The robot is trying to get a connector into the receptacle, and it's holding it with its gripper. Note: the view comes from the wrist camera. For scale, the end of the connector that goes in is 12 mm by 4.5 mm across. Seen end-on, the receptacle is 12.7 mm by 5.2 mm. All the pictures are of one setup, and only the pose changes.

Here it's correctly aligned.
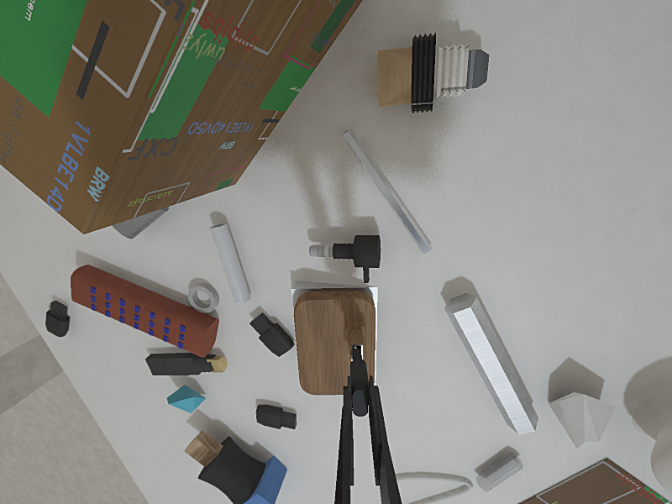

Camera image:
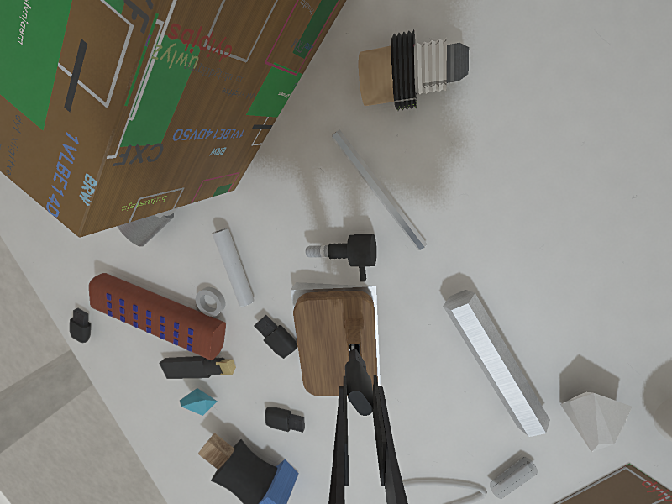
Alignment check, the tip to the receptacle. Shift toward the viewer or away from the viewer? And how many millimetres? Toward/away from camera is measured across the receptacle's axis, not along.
0.7 mm toward

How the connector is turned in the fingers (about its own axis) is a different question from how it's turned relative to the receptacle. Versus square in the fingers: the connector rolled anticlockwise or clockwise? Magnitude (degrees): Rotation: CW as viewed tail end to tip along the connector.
29 degrees anticlockwise

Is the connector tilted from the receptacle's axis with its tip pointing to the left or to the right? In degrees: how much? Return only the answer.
3 degrees left

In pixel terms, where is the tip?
(357, 357)

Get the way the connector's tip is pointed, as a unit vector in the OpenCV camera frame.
[0.01, -0.36, 0.93]

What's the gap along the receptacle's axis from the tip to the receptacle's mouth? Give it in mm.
1.9 mm

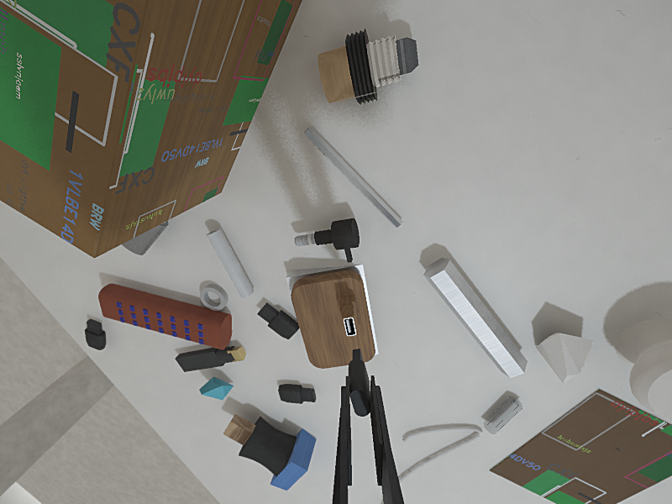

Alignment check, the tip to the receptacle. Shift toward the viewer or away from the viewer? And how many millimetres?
1.2 mm toward

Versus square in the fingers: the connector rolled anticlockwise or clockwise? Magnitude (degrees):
13 degrees anticlockwise

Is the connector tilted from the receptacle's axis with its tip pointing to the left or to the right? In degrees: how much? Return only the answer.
2 degrees right

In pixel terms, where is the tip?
(358, 357)

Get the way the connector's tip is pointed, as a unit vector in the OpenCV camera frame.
[0.04, -0.36, 0.93]

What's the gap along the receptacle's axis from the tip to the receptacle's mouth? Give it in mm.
26.1 mm

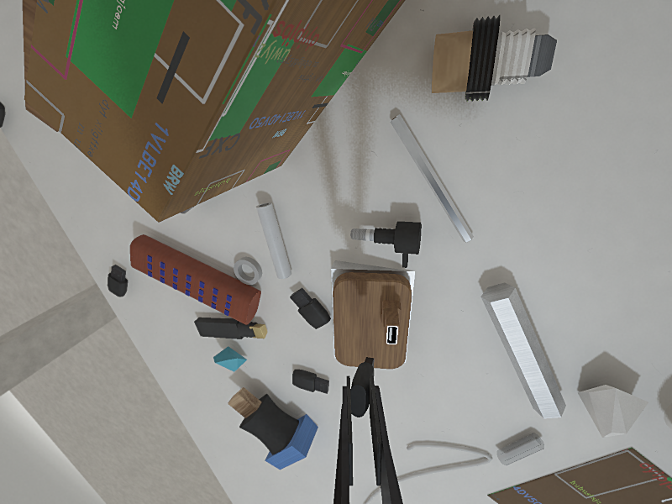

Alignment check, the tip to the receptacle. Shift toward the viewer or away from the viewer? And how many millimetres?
6.9 mm toward

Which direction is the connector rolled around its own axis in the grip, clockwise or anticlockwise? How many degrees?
3 degrees clockwise

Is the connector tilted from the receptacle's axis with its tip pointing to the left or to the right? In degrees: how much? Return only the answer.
8 degrees right

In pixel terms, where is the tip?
(369, 367)

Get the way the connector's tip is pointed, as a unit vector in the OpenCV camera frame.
[0.27, -0.15, 0.95]

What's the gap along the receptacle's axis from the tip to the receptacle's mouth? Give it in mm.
18.5 mm
